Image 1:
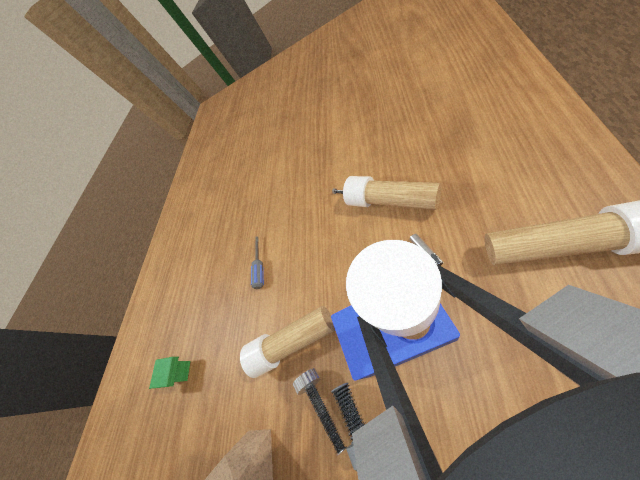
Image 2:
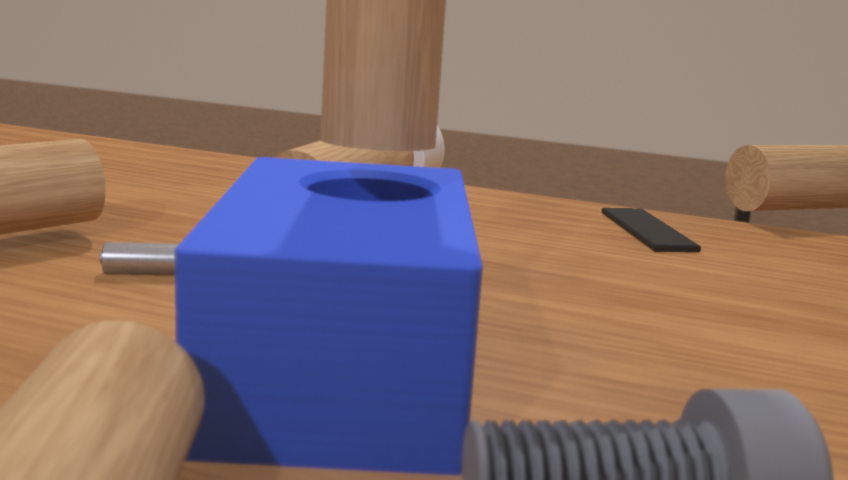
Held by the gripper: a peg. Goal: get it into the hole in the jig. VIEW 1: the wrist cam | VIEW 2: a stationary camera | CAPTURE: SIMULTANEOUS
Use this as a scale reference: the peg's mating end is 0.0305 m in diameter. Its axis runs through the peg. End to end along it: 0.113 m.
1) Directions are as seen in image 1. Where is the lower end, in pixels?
[410, 319]
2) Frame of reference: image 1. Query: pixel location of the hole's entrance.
[410, 319]
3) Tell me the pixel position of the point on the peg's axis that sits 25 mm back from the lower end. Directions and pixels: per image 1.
[407, 314]
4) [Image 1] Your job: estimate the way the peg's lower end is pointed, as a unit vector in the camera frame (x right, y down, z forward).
[0.39, 0.43, 0.81]
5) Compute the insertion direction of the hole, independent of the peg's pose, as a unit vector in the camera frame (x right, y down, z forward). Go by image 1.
[0.45, 0.41, 0.80]
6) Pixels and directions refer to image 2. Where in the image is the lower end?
[378, 143]
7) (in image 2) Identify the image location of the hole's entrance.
[370, 184]
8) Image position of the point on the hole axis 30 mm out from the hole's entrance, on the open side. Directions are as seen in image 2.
[375, 71]
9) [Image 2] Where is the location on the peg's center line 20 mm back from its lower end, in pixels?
[382, 66]
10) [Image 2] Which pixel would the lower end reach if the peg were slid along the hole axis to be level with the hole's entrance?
[376, 184]
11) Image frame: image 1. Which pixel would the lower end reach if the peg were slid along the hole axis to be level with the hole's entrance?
[412, 321]
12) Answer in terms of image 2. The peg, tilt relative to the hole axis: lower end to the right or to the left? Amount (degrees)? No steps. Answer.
left, 1°
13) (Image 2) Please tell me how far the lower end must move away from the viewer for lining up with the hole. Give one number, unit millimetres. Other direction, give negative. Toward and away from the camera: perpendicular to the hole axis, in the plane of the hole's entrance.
-0.2
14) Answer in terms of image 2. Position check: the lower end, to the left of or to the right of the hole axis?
right
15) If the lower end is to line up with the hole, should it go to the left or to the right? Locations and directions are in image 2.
left
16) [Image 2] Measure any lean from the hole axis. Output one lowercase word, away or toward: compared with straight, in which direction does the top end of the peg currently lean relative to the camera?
away
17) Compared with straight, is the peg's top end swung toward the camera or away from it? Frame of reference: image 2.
The top end is swung away from the camera.
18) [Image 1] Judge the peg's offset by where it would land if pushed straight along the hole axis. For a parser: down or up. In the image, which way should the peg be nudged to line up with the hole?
up
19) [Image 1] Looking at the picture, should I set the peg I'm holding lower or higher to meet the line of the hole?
higher
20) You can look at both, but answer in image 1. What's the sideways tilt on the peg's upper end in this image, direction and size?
Right, 3°
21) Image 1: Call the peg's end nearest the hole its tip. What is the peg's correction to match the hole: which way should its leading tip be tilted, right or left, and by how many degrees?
Right, 3 degrees
